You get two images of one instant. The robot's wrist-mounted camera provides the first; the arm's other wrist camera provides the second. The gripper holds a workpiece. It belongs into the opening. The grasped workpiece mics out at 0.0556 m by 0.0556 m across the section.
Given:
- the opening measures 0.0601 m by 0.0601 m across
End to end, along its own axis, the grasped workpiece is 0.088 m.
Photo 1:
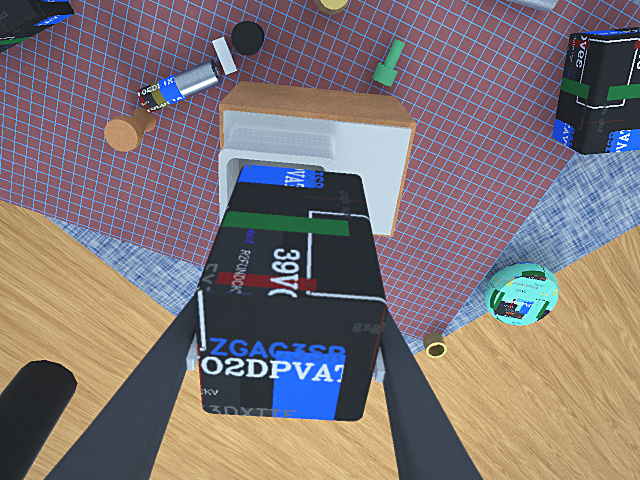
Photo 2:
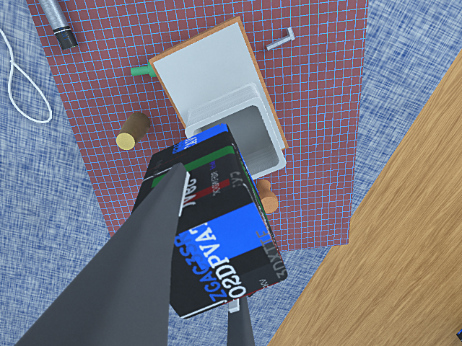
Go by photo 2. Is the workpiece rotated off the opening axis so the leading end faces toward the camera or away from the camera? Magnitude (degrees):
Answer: 2° away
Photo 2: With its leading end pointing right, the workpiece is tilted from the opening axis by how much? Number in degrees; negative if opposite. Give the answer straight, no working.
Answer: -3
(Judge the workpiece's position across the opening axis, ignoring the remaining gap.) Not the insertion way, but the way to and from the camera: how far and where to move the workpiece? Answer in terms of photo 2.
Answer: 6.0 mm farther from the camera
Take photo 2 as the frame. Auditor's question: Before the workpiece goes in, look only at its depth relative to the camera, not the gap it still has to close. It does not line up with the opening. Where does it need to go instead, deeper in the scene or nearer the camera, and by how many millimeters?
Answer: Deeper in the scene, 6.0 mm
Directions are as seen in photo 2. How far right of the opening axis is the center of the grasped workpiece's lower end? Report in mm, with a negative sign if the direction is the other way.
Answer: -24.9
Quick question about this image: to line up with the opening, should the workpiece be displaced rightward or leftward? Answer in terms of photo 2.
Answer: It should be displaced rightward.
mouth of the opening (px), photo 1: [275, 207]
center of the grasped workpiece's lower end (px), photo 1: [298, 221]
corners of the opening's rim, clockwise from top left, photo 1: [226, 157], [327, 166], [318, 252], [227, 245]
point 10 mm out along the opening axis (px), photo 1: [273, 214]
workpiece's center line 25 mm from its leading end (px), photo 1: [295, 250]
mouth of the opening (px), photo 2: [237, 148]
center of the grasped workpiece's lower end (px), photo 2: [205, 173]
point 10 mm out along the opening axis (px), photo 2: [237, 152]
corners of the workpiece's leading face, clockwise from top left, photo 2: [149, 155], [225, 121], [257, 189], [187, 218]
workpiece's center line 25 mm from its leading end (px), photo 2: [206, 190]
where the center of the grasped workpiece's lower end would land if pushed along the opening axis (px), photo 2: [208, 142]
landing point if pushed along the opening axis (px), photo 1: [301, 178]
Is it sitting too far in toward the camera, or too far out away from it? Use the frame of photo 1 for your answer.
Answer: Too far in toward the camera
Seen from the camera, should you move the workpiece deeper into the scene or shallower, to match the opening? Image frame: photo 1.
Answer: Deeper
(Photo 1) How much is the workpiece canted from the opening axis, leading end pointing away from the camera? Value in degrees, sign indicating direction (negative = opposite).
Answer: -4
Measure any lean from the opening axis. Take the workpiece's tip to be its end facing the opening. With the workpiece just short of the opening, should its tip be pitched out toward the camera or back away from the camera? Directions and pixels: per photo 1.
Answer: Back away from the camera
